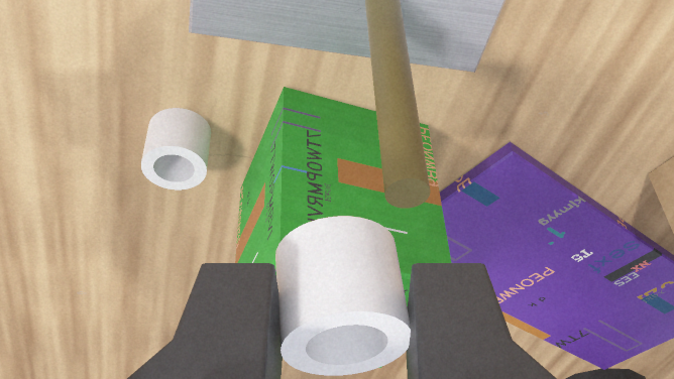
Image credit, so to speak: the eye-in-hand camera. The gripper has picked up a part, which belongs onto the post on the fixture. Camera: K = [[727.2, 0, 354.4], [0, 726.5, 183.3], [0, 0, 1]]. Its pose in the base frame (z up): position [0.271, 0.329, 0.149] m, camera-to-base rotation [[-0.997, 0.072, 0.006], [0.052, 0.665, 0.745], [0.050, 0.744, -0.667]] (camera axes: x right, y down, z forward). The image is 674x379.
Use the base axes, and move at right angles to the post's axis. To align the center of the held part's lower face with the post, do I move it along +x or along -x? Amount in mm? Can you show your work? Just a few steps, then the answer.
Move right ≈ 12.2 mm, along [-1.00, -0.03, 0.00]
Move farther from the camera ≈ 16.3 mm, along [-0.03, 1.00, 0.00]
x: 12.2 × -1.0 + 16.3 × -0.03 = -12.7 mm
Final answer: -x, 12.7 mm
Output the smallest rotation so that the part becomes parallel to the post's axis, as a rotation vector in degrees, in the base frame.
[2, 4, 0]
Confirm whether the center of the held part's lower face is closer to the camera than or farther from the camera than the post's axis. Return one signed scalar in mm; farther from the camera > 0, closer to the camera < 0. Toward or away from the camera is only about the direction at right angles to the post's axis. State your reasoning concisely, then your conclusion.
Leading end at (335, 251), post at (407, 193)
Gap along the axis ≈ 23.6 mm
Pushed straight on, it lands at (331, 135)
Its miss has a component of 64.7 px closer to the camera
Scale that way ≈ 3.97 px/mm
Offset = 64.7 / 3.97 = 16.3 mm
Final answer: -16.3
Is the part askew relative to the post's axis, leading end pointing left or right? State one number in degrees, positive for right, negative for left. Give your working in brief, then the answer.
Leading end at (335, 251)
10 mm back along its center line: (343, 312)
If it were straight, that would be at (338, 311)
The difference has a component of 4.7 px right
At about 7.49 px/mm, that's 4.7 / 7.49 = 0.6 mm
Its rear end leans asin(0.6 / 10) = 3° that way, so its leading end points left
Final answer: -3
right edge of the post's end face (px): (430, 191)
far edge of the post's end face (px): (408, 208)
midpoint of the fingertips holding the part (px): (344, 300)
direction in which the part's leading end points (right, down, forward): [-0.12, -0.76, 0.64]
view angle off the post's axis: 49 degrees
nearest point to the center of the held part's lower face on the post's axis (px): (422, 305)
